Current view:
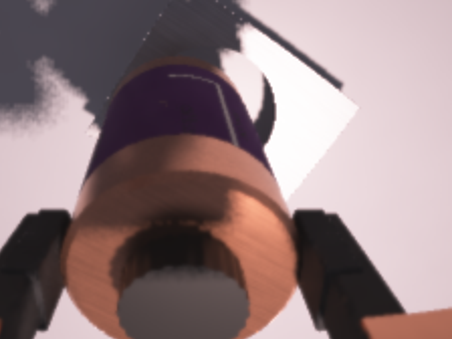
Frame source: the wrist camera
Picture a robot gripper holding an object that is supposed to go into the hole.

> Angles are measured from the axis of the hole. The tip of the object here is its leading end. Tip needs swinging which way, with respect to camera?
Away from the camera.
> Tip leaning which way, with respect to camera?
Toward the camera.
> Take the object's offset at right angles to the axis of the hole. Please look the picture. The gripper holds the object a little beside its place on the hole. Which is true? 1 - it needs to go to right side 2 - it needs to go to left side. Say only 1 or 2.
1
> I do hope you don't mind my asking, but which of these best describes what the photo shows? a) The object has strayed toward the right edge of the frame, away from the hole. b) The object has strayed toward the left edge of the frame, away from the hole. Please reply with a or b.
b
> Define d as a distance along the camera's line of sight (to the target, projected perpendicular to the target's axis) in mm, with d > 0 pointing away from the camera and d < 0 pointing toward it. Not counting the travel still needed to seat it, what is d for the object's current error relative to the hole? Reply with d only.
-3.1
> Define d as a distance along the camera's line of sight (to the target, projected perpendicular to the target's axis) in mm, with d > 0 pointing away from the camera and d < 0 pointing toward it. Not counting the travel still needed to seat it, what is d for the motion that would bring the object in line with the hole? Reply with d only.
3.1
